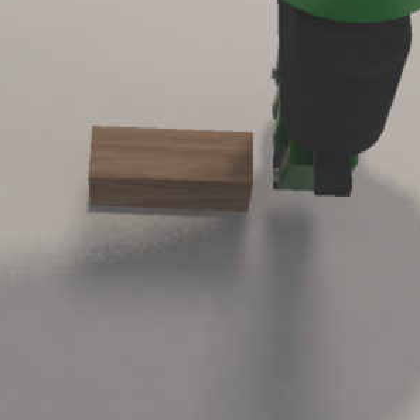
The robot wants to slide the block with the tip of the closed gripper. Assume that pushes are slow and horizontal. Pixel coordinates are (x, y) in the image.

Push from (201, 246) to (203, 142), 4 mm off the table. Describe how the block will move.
It slides, and turns counterclockwise by about 60° (seen from above).
